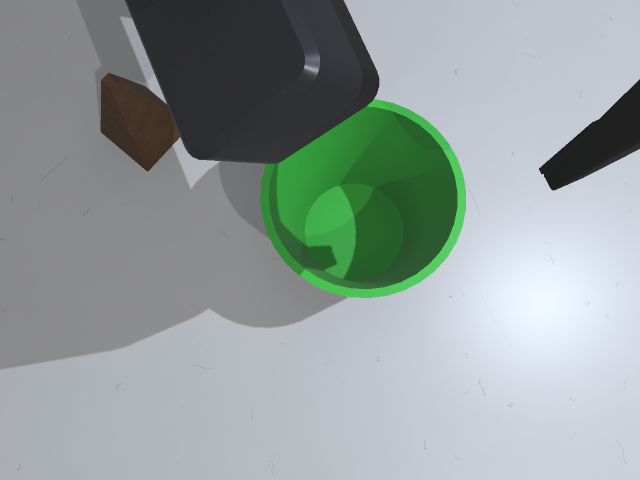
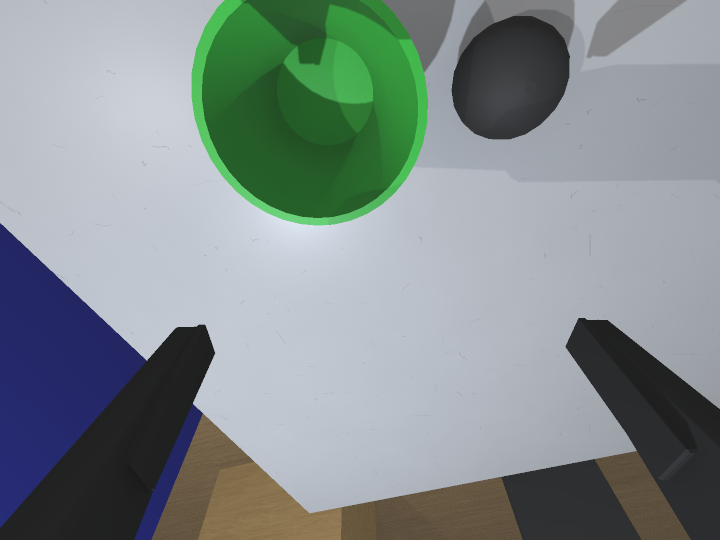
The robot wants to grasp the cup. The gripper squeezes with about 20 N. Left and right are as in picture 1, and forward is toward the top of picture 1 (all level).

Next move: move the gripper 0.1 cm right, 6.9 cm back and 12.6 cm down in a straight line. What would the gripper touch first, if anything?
The cup
